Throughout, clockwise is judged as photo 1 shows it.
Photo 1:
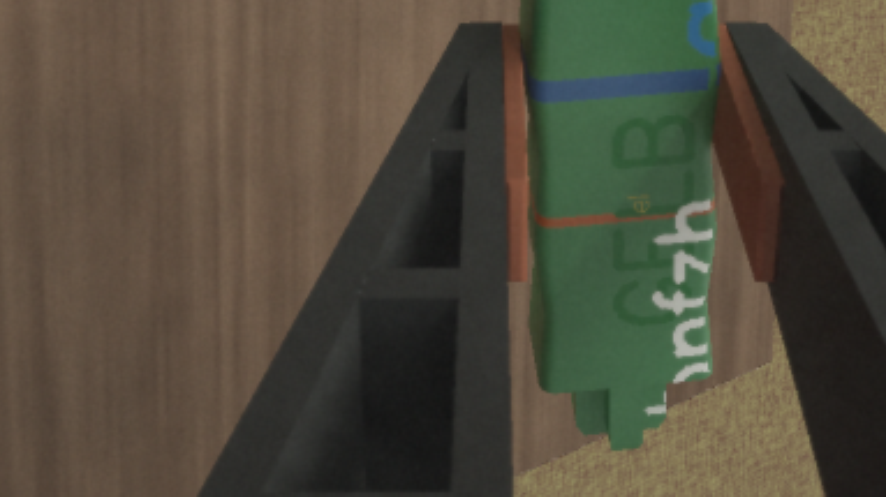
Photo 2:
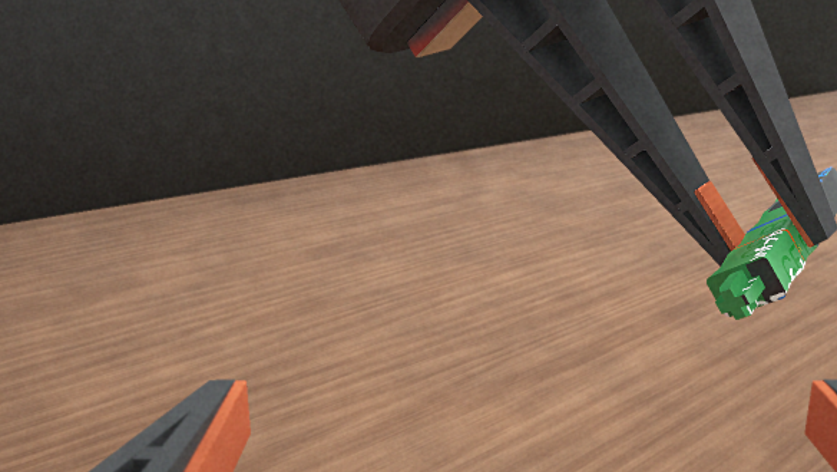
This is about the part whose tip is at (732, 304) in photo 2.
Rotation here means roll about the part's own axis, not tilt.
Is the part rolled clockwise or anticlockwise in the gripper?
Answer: anticlockwise

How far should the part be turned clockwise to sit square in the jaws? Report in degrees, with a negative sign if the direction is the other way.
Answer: +5.1
